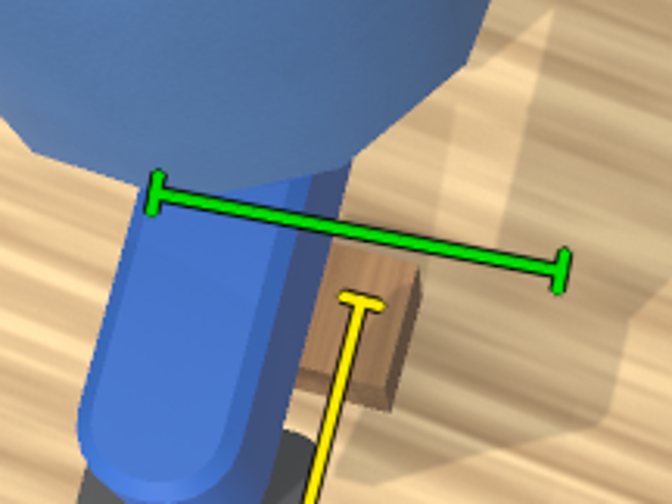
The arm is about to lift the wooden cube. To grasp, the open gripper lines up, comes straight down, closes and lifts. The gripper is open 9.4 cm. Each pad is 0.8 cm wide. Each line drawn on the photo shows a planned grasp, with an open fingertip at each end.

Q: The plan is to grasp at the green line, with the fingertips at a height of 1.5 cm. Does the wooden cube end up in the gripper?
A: No
